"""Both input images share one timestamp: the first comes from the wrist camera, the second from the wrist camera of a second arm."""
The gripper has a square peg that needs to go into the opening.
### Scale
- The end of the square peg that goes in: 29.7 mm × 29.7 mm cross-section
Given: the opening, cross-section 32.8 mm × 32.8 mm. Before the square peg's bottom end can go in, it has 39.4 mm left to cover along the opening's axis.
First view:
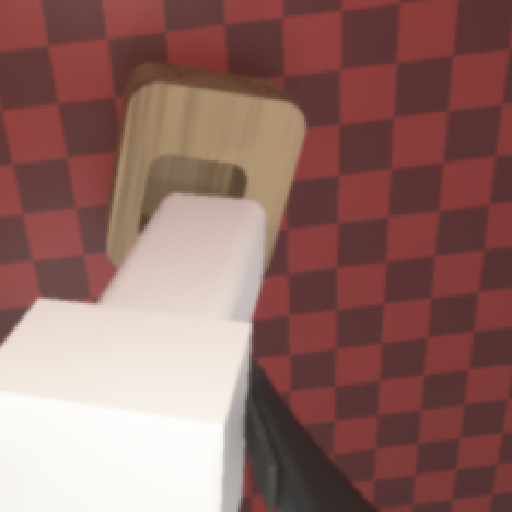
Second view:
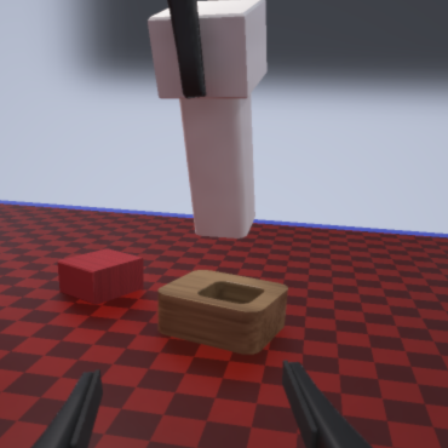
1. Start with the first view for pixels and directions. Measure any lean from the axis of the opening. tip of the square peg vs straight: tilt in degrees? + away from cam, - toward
+6.6°

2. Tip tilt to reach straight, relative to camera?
6.6° toward the camera.

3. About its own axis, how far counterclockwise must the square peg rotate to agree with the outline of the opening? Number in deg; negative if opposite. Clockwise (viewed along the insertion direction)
-10.4

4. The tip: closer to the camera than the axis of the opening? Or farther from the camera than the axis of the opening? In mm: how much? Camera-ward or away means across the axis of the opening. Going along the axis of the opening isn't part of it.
Closer, 5 mm

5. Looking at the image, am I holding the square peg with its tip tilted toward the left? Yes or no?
No

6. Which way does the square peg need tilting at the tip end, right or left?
Left

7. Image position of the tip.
(211, 245)

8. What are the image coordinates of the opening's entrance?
(192, 206)

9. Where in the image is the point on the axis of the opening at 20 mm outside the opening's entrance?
(199, 233)

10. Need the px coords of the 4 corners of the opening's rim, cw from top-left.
(151, 153), (251, 167), (229, 256), (135, 244)

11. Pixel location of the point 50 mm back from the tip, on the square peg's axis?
(171, 337)

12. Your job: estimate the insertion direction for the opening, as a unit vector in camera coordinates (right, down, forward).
[-0.07, -0.50, 0.86]

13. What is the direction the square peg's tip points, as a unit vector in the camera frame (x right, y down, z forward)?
[0.24, -0.46, 0.85]

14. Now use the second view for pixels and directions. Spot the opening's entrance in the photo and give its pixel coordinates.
(231, 291)

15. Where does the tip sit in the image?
(225, 223)

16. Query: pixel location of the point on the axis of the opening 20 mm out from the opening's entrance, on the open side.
(233, 258)

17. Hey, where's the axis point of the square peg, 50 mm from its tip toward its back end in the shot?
(218, 135)

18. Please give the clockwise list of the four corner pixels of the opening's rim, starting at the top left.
(193, 294), (219, 279), (267, 288), (246, 305)

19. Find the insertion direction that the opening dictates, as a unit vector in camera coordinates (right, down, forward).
[-0.04, 0.93, 0.37]

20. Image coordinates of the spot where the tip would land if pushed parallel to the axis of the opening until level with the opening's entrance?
(222, 289)

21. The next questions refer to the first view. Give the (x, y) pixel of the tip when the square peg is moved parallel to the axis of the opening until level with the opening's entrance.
(195, 190)
